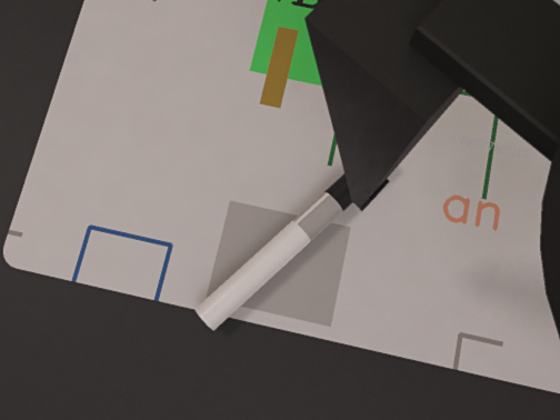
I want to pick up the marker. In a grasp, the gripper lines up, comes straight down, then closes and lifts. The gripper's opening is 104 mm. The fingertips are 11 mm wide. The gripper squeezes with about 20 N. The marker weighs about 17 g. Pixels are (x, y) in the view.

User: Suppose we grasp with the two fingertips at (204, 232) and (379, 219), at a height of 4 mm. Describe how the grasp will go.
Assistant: It's held firmly, and lifts cleanly.
